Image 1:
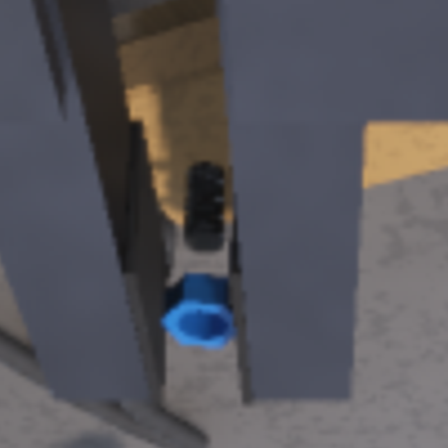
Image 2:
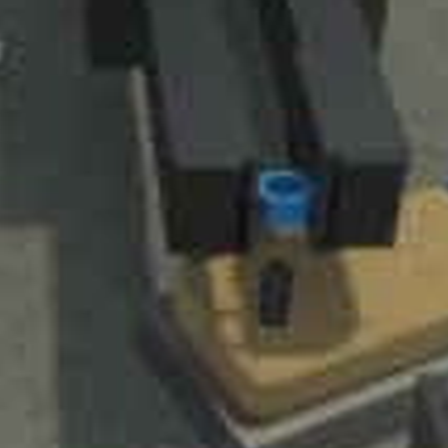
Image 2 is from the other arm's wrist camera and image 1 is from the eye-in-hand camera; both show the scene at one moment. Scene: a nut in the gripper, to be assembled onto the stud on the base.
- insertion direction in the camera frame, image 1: [0.00, -0.93, 0.35]
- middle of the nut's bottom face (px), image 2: [283, 211]
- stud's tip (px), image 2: [277, 270]
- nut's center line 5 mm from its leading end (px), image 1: [202, 324]

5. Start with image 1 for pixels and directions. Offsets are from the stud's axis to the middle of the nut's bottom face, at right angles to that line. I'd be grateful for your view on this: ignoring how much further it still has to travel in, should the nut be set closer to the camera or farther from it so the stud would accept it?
farther

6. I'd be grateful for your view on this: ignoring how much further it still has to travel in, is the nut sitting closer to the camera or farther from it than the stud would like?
closer
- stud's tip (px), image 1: [204, 243]
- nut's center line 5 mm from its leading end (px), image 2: [284, 186]
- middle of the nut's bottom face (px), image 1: [205, 294]
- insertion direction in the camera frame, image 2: [-0.02, 0.79, 0.61]
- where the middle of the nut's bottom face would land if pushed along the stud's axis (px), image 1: [207, 229]
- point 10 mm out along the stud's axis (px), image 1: [202, 306]

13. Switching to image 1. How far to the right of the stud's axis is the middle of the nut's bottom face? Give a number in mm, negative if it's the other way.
0.4
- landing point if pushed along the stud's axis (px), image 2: [278, 256]

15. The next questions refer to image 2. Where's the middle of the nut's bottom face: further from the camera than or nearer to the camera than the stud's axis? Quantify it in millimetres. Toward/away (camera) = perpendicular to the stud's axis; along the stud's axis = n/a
3.6 mm further

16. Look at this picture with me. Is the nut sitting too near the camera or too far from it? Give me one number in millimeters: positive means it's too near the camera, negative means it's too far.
-3.6 mm
